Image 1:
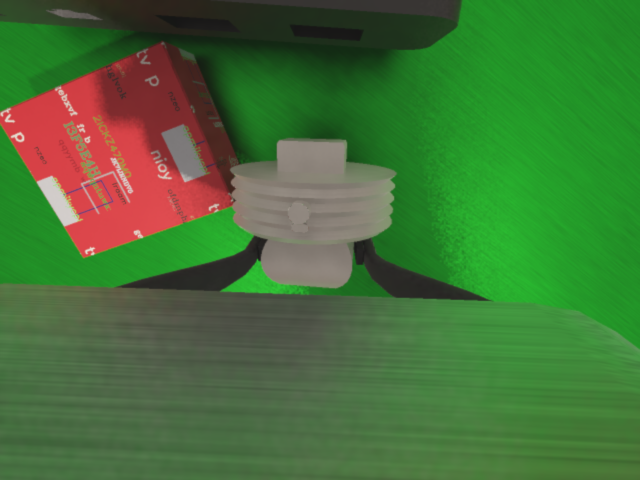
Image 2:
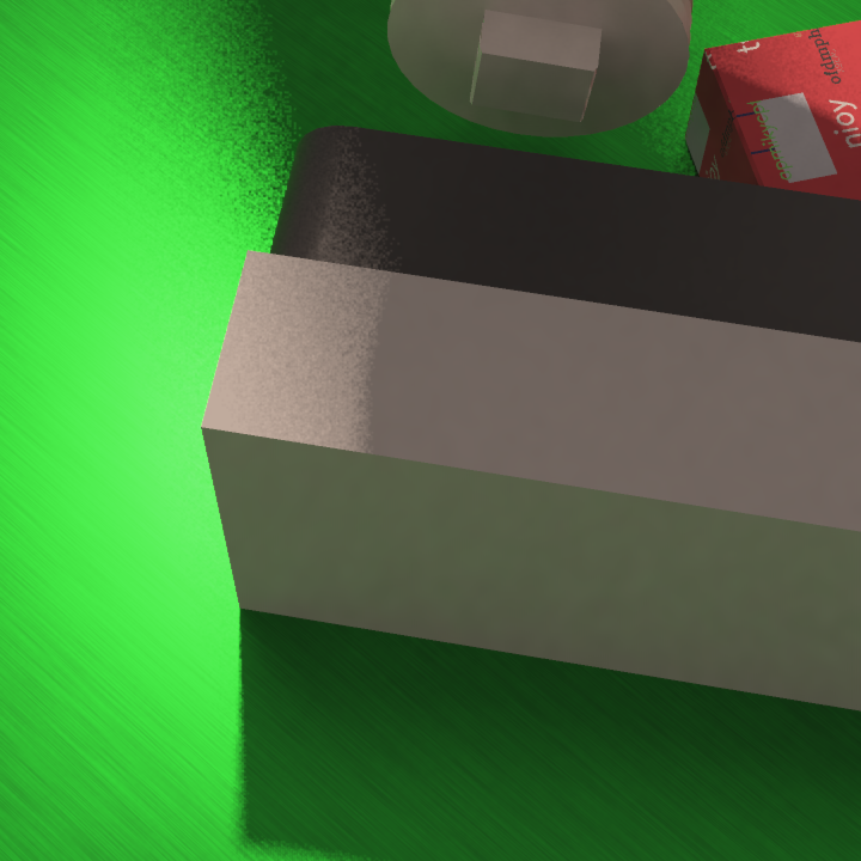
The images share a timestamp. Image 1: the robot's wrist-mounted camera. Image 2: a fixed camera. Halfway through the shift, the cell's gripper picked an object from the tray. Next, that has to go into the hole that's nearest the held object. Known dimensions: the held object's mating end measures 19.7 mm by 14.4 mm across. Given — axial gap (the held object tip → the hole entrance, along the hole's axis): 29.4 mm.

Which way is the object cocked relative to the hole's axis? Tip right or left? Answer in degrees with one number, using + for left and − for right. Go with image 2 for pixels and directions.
-3
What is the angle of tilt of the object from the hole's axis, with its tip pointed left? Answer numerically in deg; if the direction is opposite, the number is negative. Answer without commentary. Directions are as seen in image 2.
-3
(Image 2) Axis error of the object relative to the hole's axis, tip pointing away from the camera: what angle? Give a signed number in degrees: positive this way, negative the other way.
0
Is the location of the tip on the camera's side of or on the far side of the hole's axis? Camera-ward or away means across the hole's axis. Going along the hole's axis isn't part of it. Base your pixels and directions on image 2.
camera's side
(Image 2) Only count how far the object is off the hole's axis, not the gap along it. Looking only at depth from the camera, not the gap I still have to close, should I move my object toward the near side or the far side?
Toward the far side.
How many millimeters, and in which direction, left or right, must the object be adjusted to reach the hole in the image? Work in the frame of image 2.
2 mm, left
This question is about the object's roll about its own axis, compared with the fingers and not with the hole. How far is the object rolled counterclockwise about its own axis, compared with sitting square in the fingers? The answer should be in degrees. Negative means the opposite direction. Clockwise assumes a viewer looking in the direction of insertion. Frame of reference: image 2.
5
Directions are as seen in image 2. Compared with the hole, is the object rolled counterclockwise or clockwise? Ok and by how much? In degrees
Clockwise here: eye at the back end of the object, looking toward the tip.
counterclockwise, 5°
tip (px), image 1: [313, 140]
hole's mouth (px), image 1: [326, 33]
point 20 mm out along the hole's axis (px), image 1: [322, 108]
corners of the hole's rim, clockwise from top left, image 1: [289, 24], [364, 29], [359, 41], [294, 36]
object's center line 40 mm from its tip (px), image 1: [311, 260]
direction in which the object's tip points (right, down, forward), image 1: [0.02, -0.94, -0.34]
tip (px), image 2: [531, 88]
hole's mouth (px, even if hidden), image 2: [494, 239]
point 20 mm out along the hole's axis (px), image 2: [512, 141]
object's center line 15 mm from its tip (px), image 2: [540, 19]
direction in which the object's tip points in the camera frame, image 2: [-0.12, 0.87, -0.47]
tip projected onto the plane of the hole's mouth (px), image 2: [505, 231]
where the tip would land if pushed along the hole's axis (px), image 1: [320, 30]
